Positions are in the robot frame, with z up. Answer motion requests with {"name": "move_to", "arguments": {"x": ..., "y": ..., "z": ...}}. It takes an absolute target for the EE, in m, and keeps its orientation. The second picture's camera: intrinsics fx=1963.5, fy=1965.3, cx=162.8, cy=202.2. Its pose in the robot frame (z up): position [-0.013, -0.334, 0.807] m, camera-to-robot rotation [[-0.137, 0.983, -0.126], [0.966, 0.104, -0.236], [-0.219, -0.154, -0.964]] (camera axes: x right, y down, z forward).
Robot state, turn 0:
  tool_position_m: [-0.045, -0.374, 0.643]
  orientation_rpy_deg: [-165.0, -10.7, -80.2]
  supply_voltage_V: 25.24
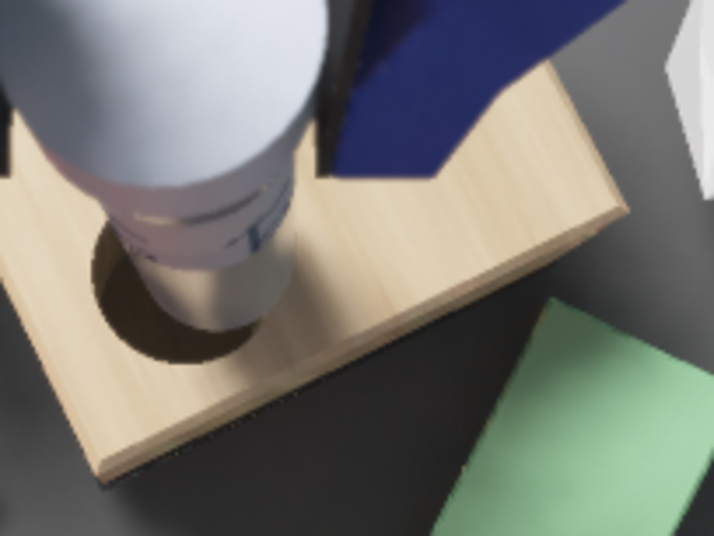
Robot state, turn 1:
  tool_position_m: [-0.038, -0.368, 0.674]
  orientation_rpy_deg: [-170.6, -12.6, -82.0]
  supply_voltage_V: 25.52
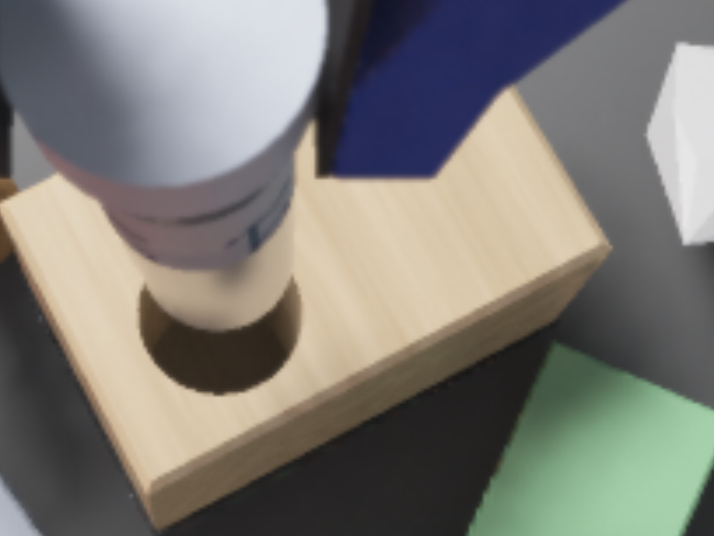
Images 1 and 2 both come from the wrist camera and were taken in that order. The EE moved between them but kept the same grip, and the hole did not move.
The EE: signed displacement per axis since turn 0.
[0.007, 0.006, 0.031]
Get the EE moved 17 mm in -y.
{"name": "move_to", "arguments": {"x": -0.038, "y": -0.385, "z": 0.674}}
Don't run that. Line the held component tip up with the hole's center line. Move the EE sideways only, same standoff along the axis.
{"name": "move_to", "arguments": {"x": -0.038, "y": -0.368, "z": 0.674}}
